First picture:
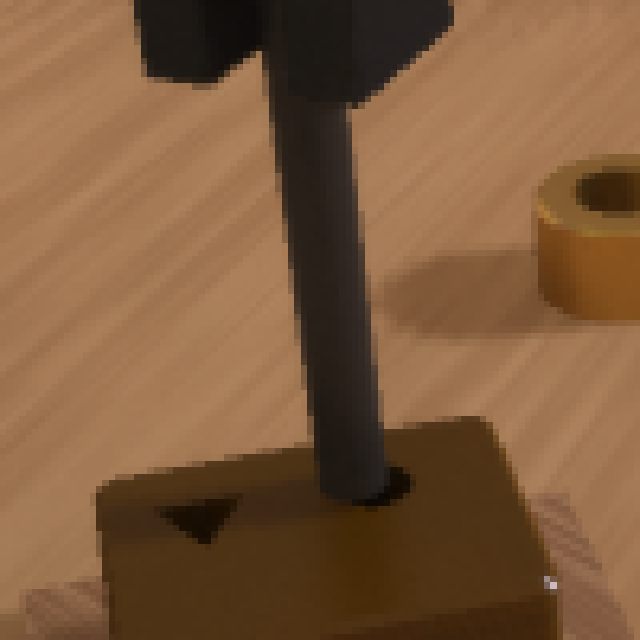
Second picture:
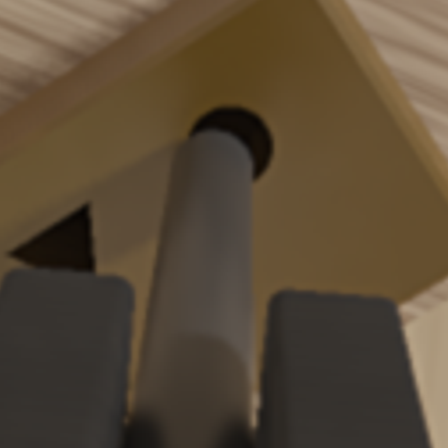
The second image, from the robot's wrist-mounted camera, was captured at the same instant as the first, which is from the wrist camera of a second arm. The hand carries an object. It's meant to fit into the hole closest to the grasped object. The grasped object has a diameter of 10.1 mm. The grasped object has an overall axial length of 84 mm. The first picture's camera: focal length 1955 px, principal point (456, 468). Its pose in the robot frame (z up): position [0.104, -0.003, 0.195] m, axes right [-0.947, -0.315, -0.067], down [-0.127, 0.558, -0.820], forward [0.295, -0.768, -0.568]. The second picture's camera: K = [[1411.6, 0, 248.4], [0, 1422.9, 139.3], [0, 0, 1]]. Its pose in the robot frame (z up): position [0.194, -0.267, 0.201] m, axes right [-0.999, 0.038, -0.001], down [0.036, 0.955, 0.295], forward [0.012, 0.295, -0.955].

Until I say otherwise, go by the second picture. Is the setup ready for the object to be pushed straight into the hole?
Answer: Not yet. Shift the object 2.1 mm right and 2.5 mm closer to the camera. Then guide it straight in.
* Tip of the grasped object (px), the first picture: (353, 486)
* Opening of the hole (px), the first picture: (375, 485)
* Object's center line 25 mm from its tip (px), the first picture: (336, 336)
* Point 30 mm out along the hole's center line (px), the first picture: (355, 304)
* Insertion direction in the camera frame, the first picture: [0.07, 0.82, 0.57]
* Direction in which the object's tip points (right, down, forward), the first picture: [0.07, 0.82, 0.57]
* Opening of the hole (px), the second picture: (230, 147)
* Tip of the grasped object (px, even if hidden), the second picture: (211, 168)
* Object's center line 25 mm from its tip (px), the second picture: (205, 242)
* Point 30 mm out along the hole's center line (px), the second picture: (226, 234)
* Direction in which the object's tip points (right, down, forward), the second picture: [0.00, -0.30, 0.96]
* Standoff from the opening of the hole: 1.0 mm
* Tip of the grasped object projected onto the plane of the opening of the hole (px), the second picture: (212, 165)
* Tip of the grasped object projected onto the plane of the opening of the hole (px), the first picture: (354, 492)
